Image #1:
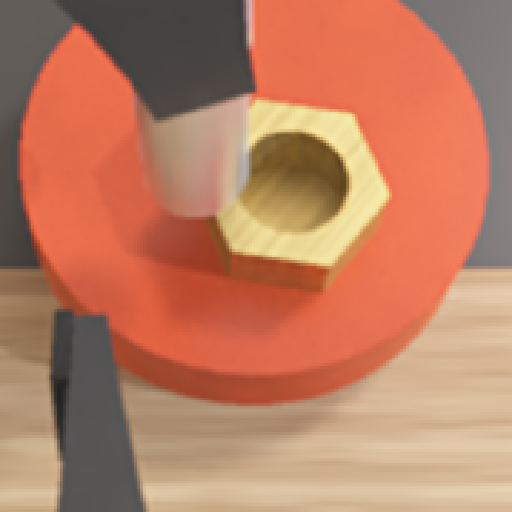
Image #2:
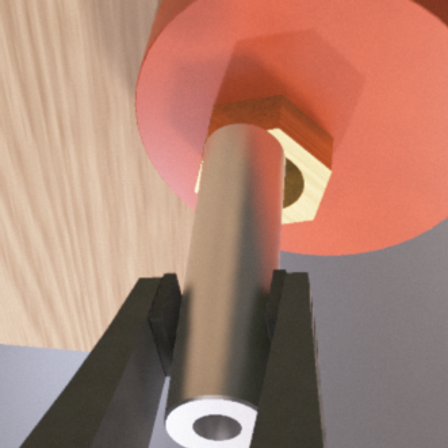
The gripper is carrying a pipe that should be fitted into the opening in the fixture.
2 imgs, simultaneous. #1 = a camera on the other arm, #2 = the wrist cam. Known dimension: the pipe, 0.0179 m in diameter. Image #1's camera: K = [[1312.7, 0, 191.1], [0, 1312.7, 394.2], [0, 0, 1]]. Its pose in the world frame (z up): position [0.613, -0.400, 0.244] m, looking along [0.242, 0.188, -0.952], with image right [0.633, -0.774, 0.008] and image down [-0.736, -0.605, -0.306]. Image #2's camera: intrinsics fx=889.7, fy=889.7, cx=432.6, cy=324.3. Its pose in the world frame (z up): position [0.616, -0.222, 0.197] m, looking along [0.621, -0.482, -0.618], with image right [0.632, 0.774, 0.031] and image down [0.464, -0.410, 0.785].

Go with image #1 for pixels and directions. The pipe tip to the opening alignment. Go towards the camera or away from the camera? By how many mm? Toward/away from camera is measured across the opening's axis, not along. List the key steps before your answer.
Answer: Image #1: leading end at (194, 170), opening at (292, 181)
Image #2: leading end at (245, 156), opening at (262, 181)
Let g be the gap along the axis, d the offset away from image #1's camera, and s the offset to the right in image #1
s ≈ -17.1 mm
In image #1 it looks -1.0 mm out along the axis: 0.46 g + 0.88 d + 0.07 s = -1.0
In image #2 it looks -4.9 mm out along the axis: 0.69 g + 0.05 d + 0.73 s = -4.9
Solving: g = 11.4 mm, d = -5.7 mm
Final answer: Away, 5.7 mm
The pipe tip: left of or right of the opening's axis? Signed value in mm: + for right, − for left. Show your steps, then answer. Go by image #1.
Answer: Leading end at (194, 170), opening at (292, 181)
Gap along the axis ≈ 11.3 mm
Pushed straight in, it lands at (194, 200)
Its miss has a component of 96.1 px left
Scale that way ≈ 5.61 px/mm
Offset = 96.1 / 5.61 = 17.1 mm
Final answer: -17.1
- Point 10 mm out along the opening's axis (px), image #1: (297, 154)
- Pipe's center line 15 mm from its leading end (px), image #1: (192, 123)
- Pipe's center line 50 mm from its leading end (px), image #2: (227, 328)
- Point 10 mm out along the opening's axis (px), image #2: (259, 210)
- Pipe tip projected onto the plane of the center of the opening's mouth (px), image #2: (249, 123)
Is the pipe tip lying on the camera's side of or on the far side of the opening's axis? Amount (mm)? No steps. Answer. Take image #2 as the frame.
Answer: Camera's side, 17.4 mm
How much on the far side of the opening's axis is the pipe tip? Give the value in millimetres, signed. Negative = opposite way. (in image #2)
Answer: -17.4
